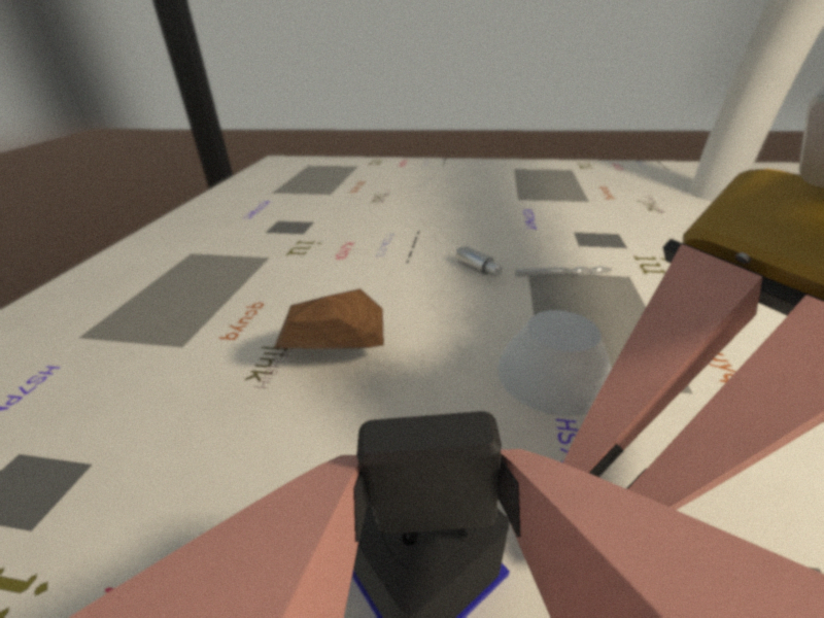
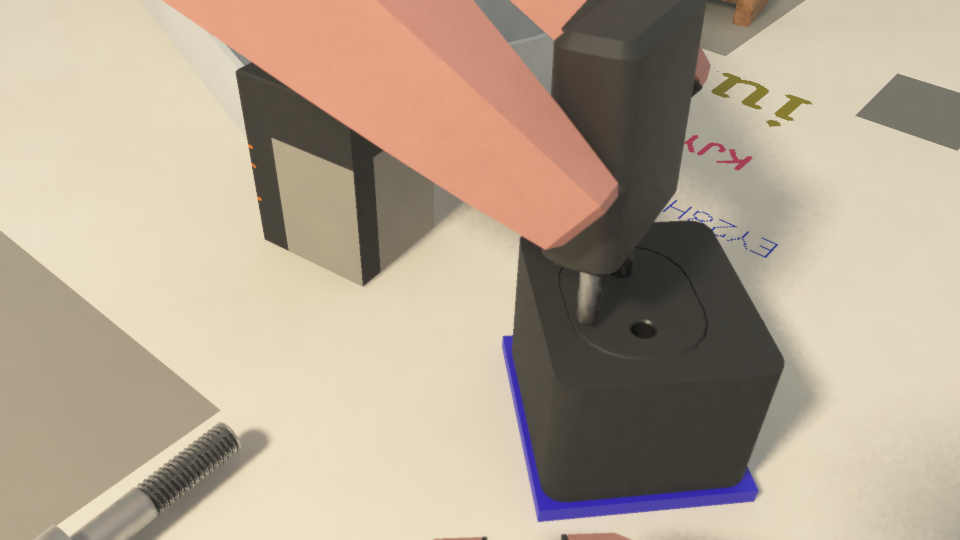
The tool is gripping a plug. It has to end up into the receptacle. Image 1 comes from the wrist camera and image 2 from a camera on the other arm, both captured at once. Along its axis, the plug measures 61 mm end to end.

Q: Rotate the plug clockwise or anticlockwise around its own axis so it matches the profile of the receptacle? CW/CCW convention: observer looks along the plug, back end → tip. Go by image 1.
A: Anticlockwise

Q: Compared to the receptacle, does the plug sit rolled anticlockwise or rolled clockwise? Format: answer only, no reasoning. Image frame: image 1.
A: Clockwise
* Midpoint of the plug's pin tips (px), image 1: x=438, y=533
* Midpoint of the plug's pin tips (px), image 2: x=604, y=294
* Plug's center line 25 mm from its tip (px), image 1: x=434, y=498
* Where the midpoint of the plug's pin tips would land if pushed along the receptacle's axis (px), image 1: x=438, y=535

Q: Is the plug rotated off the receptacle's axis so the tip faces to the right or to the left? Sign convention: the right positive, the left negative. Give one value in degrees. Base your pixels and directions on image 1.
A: +4

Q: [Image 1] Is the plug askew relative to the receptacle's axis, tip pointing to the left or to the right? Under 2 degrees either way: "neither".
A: Right
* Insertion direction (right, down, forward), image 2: [-0.03, 0.77, 0.64]
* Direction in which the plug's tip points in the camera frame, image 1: [0.10, 0.78, 0.62]
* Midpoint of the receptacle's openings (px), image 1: x=429, y=522

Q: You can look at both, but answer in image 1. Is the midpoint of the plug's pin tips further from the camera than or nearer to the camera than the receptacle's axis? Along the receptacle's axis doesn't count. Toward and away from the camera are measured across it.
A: Nearer
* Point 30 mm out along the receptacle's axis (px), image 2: x=653, y=179
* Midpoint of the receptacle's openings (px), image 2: x=631, y=297
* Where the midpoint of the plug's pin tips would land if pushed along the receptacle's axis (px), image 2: x=603, y=298
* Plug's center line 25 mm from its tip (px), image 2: x=616, y=190

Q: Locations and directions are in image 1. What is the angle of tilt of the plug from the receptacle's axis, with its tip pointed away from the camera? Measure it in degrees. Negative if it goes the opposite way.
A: +4
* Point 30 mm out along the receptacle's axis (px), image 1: x=429, y=473
